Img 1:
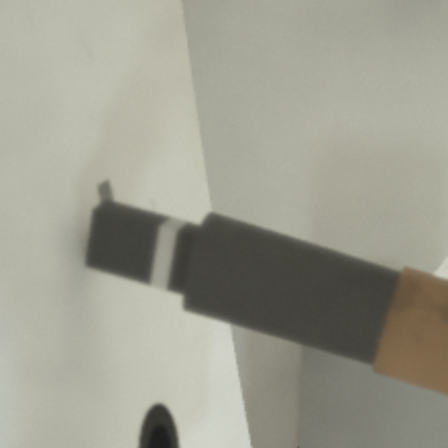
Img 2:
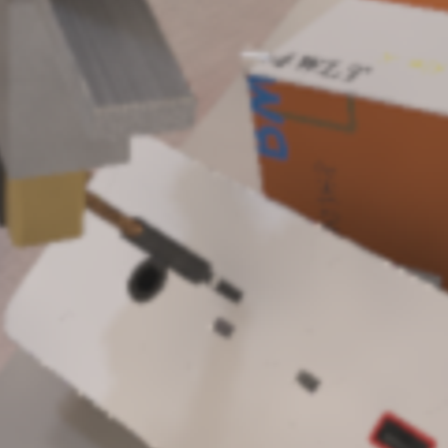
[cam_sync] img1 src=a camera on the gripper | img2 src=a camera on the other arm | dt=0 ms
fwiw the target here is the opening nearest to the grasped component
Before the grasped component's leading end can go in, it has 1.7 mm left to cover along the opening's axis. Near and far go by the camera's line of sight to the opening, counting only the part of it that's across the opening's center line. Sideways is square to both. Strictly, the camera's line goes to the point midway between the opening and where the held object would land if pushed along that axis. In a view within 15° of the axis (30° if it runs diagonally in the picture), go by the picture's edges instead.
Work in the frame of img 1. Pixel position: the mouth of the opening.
(109, 212)

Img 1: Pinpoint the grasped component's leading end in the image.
(94, 232)

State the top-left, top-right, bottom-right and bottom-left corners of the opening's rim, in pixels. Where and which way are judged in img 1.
(97, 186), (110, 178), (120, 236), (108, 245)

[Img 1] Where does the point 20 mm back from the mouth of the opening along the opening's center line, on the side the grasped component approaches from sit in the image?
(300, 193)

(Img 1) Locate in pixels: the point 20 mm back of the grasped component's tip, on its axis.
(295, 290)

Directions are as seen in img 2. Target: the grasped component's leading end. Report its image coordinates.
(236, 296)

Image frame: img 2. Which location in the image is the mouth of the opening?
(222, 327)

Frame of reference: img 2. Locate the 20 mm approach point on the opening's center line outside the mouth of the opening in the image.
(167, 293)

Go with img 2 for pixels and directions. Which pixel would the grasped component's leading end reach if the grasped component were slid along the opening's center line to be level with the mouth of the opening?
(240, 299)

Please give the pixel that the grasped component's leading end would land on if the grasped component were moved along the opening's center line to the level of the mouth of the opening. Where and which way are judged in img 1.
(78, 234)

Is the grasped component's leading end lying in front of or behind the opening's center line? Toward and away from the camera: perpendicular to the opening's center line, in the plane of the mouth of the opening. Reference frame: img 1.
in front

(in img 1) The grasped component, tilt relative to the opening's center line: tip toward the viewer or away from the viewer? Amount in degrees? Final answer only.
4° toward

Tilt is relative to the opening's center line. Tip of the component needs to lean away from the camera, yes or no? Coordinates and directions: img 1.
Yes

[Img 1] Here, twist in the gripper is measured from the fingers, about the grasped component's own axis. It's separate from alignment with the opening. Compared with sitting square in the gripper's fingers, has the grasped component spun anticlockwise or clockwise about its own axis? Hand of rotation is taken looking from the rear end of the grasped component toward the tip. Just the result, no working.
anticlockwise
